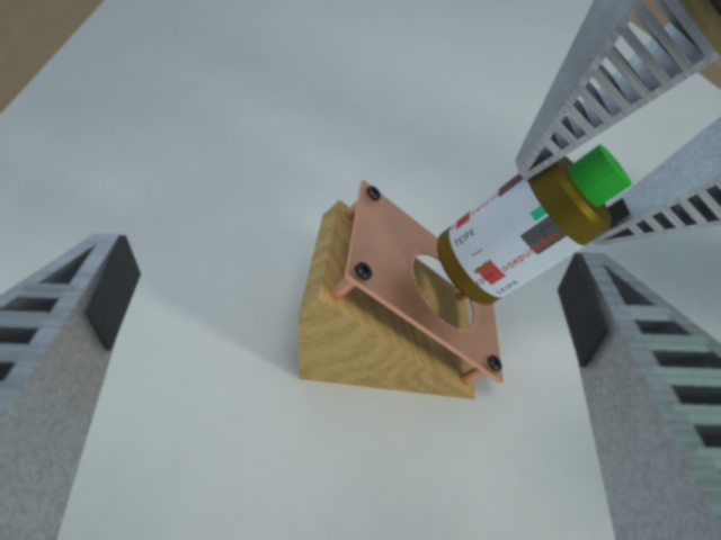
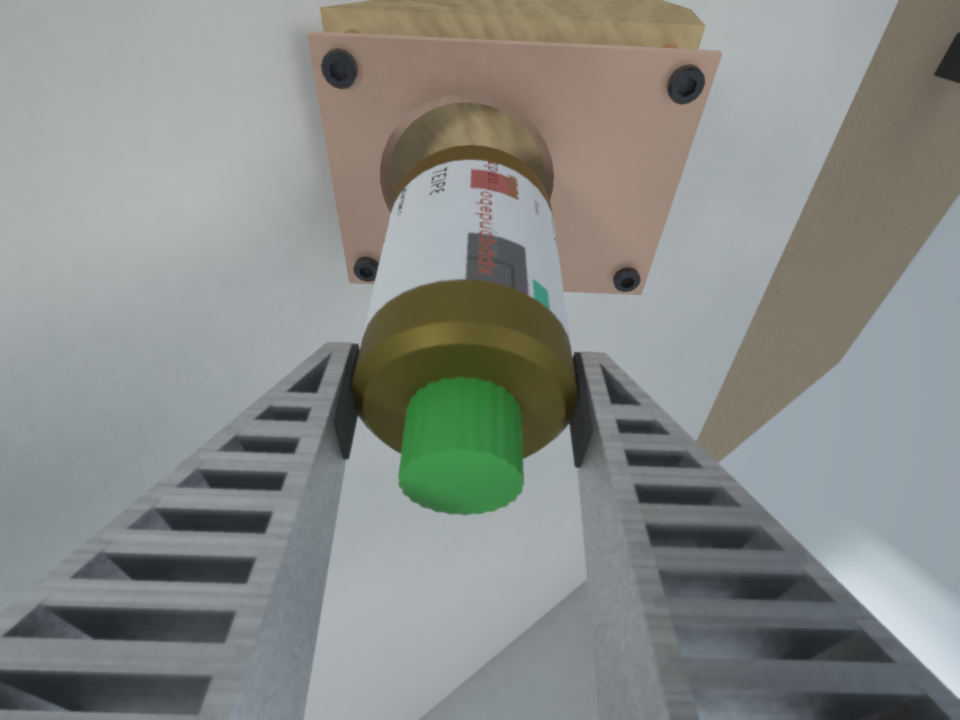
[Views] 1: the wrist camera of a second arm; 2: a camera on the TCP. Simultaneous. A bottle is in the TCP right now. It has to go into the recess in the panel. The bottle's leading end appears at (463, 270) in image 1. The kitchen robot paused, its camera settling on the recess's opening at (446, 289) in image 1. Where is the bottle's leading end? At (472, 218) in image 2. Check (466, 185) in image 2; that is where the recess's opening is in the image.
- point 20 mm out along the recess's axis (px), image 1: (484, 262)
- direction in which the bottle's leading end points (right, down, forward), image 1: [-0.65, 0.53, 0.55]
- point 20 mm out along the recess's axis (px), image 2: (464, 234)
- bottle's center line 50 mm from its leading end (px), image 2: (464, 393)
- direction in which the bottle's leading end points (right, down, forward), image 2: [0.02, -0.74, 0.67]
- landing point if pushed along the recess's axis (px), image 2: (473, 191)
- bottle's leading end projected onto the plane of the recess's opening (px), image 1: (443, 284)
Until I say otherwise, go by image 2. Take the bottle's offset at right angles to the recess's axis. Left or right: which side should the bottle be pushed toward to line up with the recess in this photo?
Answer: left
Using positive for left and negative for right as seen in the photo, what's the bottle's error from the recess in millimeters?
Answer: -1.6 mm
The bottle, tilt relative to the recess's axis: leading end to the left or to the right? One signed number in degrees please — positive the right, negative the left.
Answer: 0.1
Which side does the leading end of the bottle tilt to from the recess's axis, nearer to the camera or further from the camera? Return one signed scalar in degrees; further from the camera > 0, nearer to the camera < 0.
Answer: -0.1
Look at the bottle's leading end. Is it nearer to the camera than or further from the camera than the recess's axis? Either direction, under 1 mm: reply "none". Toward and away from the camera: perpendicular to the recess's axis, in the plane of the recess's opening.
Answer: further
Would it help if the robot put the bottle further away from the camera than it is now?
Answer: No
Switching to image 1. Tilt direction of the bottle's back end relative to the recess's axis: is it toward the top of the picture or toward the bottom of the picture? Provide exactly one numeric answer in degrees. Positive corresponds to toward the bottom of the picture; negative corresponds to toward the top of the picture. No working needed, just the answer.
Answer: 0.1
